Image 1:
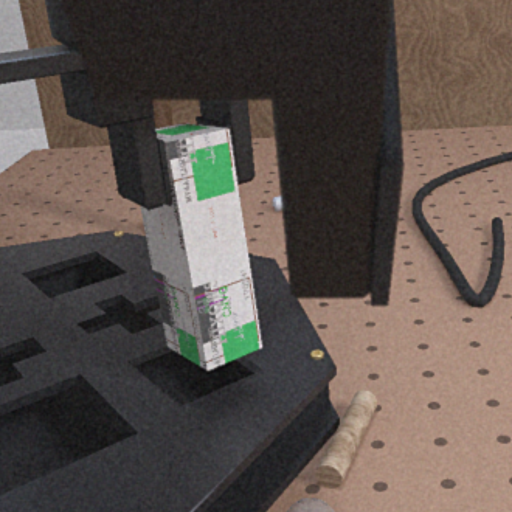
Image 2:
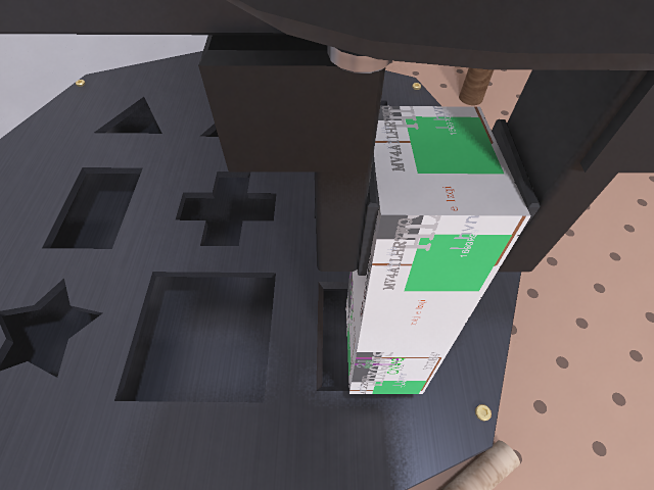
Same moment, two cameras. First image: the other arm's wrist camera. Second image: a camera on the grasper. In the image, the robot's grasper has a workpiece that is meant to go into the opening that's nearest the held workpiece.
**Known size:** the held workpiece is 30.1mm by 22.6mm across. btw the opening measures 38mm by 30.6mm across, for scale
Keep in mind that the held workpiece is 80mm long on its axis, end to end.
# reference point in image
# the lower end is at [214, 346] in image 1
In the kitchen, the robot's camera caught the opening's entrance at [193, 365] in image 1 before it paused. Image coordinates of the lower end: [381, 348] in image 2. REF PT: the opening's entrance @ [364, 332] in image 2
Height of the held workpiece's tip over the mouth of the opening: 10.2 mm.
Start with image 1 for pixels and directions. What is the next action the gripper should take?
Tilt the workpiece's back end 5° closer to the camera, pivoting on its lower end. Shift the workpiece 8.2 mm left and 6.7 mm farther from the camera. Then slide it straight in.
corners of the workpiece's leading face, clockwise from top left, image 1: [167, 346], [219, 326], [262, 347], [207, 370]
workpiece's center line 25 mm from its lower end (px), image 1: [203, 283]
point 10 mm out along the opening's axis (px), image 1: [190, 342]
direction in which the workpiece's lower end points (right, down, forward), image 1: [0.10, 0.94, 0.32]
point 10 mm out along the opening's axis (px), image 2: [366, 321]
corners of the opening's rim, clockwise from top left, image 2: [323, 286], [400, 287], [411, 385], [322, 384]
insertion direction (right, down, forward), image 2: [-0.01, 0.56, 0.83]
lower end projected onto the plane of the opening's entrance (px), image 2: [378, 358]
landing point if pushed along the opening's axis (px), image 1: [217, 370]
